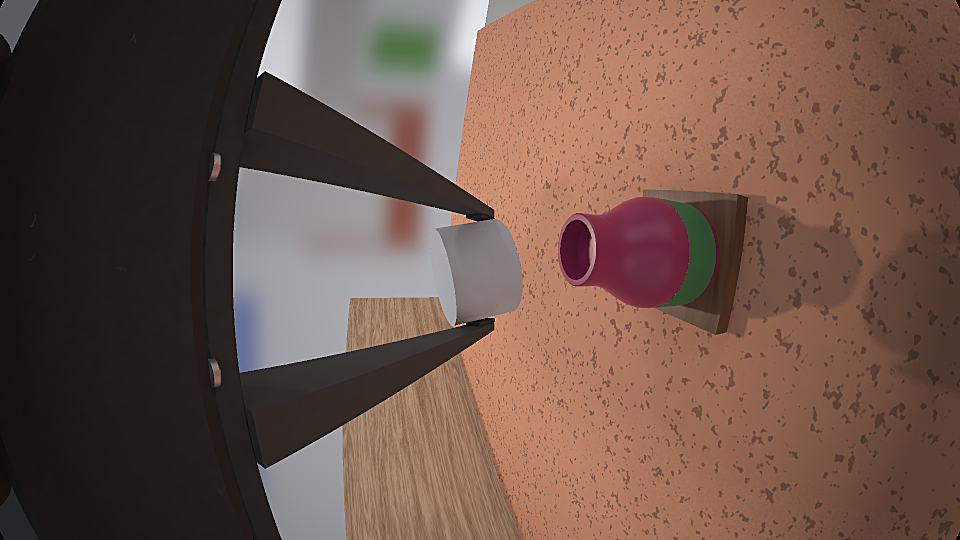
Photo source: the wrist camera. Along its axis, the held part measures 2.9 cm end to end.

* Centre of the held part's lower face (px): (502, 265)
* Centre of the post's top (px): (575, 249)
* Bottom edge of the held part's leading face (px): (509, 310)
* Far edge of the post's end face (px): (557, 250)
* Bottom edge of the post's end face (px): (574, 285)
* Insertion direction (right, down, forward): [0.96, 0.00, 0.29]
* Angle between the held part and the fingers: 47.3°
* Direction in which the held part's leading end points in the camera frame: [0.94, -0.19, 0.29]
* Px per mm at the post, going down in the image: 2.0
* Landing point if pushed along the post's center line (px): (575, 265)
